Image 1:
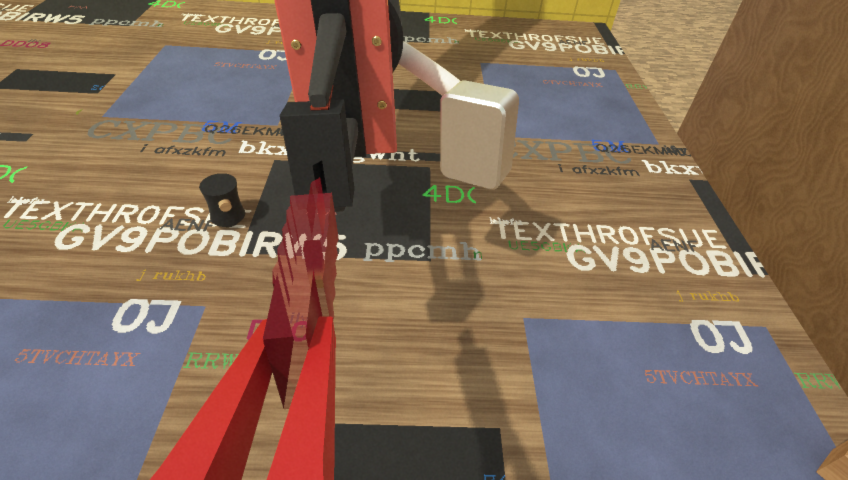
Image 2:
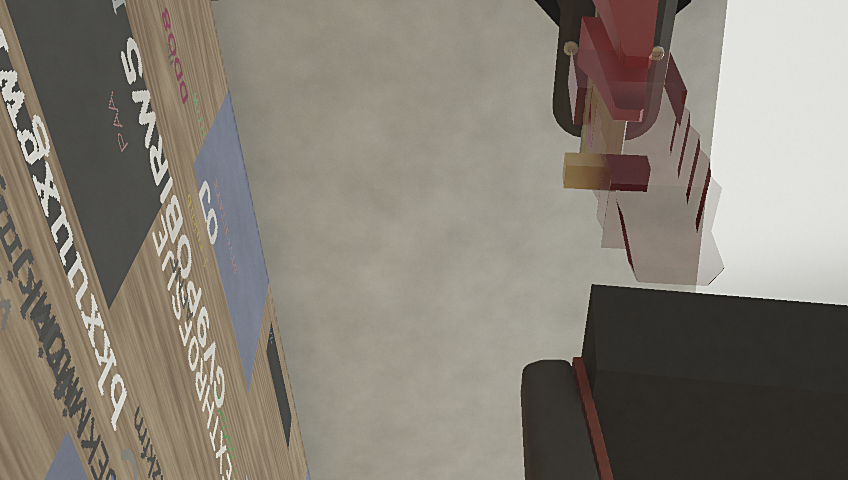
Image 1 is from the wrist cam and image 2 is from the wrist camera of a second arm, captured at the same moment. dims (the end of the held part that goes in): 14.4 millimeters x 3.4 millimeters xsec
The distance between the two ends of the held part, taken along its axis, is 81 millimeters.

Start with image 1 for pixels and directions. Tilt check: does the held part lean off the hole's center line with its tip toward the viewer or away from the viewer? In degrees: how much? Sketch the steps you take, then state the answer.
If it were straight, the held part would be seen about 28° from end-on
It's seen about 29° from end-on
Its back end leans 29 - 28 = 1° away from the viewer, so its tip points toward the viewer
=> 1° toward
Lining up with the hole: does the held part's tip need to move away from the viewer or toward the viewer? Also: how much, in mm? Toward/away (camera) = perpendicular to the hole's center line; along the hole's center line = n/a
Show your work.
Image 1: tip at (318, 195), hole at (319, 178)
Image 2: tip at (674, 276), hole at (678, 356)
Let g be the gap along the axis, d the offset away from image 1's camera, and s the offset to the right in image 1
s ≈ 1.0 mm
In image 1 it looks 5.7 mm out along the axis: 0.44 g + 0.9 d - 0.01 s = 5.7
In image 2 it looks 12.0 mm out along the axis: 0.66 g - 0.05 d + 0.75 s = 12.0
Solving: g = 16.9 mm, d = -1.9 mm
=> 1.9 mm away
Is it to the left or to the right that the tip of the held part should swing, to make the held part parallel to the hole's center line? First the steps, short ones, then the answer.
Tip at (318, 195)
50 mm back along its center line: (306, 284)
If it were straight, that would be at (296, 278)
The difference has a component of 11.2 px to the right
At about 3.77 px/mm, that's 11.2 / 3.77 = 3.0 mm
Its back end leans asin(3.0 / 50) = 3° that way, so its tip points to the left
=> right
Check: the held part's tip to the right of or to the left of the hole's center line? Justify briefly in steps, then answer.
Tip at (318, 195), hole at (319, 178)
Gap along the axis ≈ 16.8 mm
Pushed straight in, it lands at (323, 175)
Its miss has a component of 2.8 px to the right
Scale that way ≈ 2.65 px/mm
Offset = 2.8 / 2.65 = 1.1 mm
=> right
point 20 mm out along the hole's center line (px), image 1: (313, 202)
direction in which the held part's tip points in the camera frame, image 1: [-0.11, -0.56, 0.82]
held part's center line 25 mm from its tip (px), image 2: (651, 190)
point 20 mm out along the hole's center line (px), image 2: (662, 272)
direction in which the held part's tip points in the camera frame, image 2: [-0.10, 0.57, -0.81]
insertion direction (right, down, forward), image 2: [-0.14, 0.53, -0.83]
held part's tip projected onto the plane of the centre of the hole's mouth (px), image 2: (690, 347)
